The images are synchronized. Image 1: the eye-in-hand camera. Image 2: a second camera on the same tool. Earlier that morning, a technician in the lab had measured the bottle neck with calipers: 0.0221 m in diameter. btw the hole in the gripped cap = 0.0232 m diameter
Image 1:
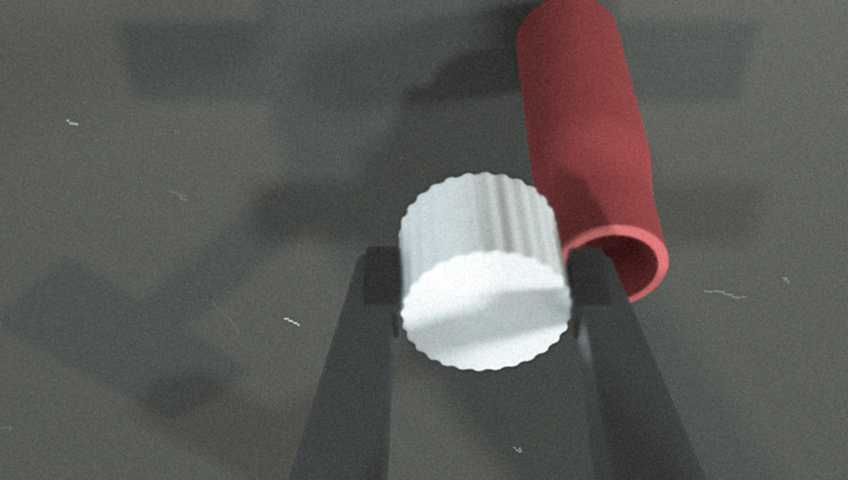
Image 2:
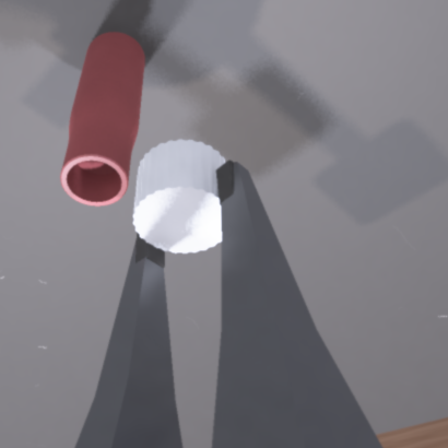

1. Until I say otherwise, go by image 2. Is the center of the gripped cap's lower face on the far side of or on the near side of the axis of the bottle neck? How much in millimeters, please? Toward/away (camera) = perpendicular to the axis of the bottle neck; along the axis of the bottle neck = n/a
Near side, 11.6 mm

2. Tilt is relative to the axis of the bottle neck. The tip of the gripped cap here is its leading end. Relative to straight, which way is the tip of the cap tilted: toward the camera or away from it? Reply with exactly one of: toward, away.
toward

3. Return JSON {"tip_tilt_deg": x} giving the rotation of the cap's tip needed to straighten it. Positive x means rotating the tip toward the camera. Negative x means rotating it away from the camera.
{"tip_tilt_deg": -2.8}
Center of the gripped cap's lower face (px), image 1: [477, 234]
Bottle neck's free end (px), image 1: [610, 269]
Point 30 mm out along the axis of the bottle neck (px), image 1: [634, 395]
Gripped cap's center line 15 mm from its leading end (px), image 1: [484, 295]
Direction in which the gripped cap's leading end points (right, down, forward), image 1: [-0.04, -0.67, 0.74]
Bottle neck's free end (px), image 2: [94, 182]
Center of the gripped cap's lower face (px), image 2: [183, 174]
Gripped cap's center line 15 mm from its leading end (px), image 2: [182, 210]
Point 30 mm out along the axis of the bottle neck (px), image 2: [82, 251]
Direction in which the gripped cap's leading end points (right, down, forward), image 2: [0.05, -0.70, 0.71]
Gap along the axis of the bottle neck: 6.0 mm
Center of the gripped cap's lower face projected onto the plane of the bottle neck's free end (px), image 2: [183, 161]
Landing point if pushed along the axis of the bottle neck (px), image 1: [476, 211]
